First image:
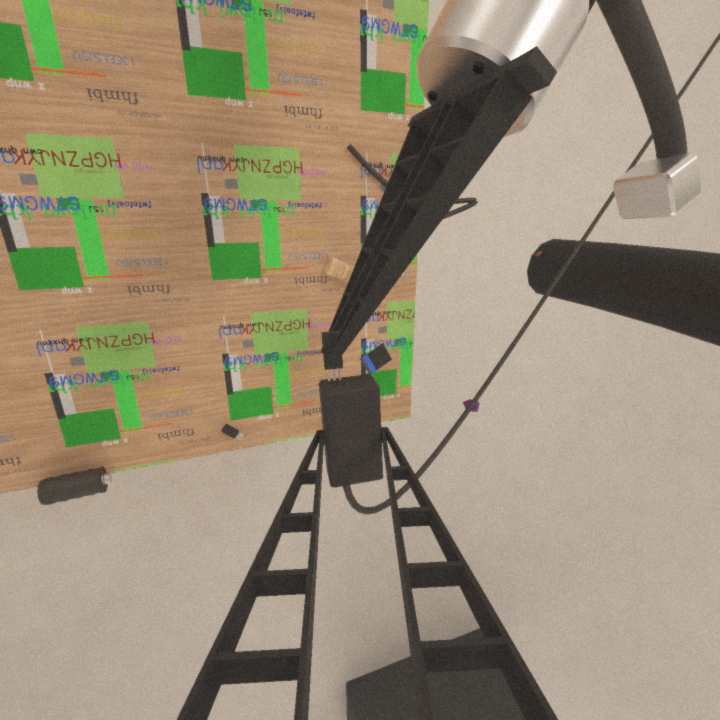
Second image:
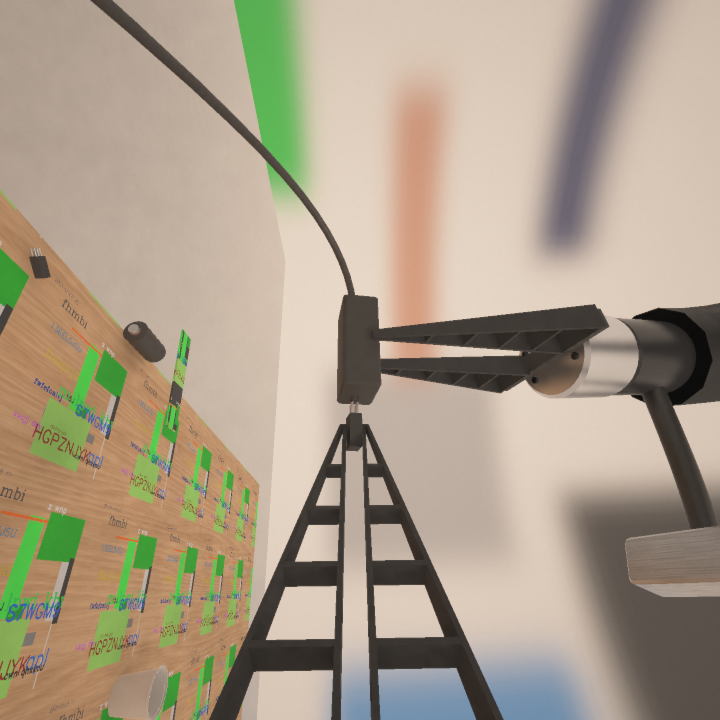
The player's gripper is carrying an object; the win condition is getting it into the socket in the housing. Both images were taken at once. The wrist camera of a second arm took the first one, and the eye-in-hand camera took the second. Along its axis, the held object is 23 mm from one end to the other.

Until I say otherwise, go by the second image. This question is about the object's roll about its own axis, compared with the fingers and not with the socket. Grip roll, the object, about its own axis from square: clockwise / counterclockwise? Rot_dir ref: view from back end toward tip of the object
clockwise
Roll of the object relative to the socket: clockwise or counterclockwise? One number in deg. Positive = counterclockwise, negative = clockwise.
-5
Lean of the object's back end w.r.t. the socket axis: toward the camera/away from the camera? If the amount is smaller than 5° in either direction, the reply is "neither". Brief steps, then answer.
If it were straight, the object would be seen about 69° from end-on
It's seen about 69° from end-on
Its back end leans 69 - 69 = 0°
Answer: neither
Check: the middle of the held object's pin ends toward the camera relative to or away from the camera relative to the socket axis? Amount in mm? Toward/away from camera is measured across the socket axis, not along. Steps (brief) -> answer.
The second image: tip at [353, 404], socket at [354, 398]
The first image: tip at [334, 379], socket at [337, 383]
Let g be the gap along the axis, d the offset away from the second image's camera, and s the offset to the right in the second image
s ≈ -0.2 mm
In the second image it looks 2.6 mm out along the axis: 0.93 g + 0.38 d = 2.6
In the first image it looks -1.3 mm across the axis (right is positive): -0.96 d + 0.27 s = -1.3
Solving: g = 2.3 mm, d = 1.3 mm
Answer: 1.3 mm away
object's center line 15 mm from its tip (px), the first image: [332, 348]
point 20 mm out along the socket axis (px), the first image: [334, 342]
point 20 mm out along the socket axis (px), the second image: [354, 437]
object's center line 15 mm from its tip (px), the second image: [354, 433]
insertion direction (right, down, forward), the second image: [-0.01, -0.88, 0.47]
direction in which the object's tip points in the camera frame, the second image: [-0.01, -0.88, 0.47]
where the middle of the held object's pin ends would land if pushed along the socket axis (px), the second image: [353, 399]
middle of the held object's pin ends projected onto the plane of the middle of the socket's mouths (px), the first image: [334, 383]
